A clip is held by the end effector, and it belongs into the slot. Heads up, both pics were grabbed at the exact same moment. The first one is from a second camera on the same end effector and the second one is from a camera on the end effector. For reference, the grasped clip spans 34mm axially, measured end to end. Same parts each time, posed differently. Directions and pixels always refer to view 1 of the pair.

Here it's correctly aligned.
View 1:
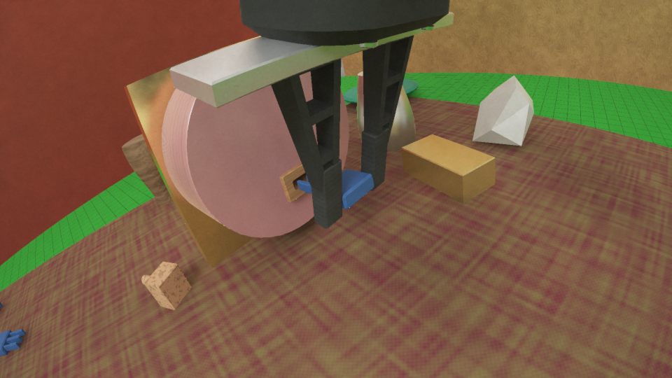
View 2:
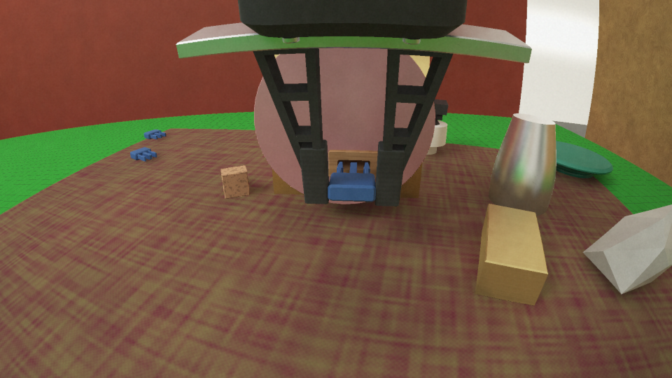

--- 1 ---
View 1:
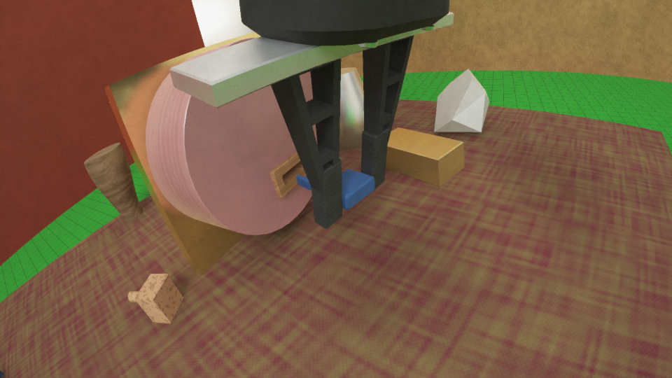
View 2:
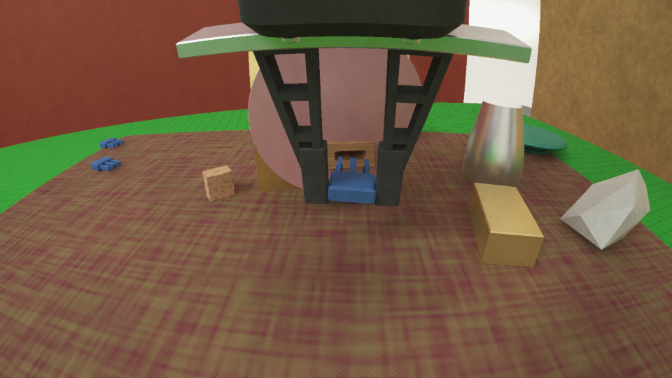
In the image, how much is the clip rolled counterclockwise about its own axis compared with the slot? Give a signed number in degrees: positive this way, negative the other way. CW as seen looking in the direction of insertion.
-3
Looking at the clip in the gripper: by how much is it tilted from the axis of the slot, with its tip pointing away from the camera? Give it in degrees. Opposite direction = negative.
6
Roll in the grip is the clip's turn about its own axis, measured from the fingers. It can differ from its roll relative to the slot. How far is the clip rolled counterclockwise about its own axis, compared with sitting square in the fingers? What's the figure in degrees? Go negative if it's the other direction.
-4
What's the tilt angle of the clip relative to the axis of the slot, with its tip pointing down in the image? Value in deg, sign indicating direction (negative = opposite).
-10
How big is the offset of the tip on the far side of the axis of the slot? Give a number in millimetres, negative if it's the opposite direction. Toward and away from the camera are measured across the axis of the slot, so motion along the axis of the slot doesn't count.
-0.1
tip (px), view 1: [307, 173]
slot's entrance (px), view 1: [293, 172]
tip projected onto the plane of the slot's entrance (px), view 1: [293, 172]
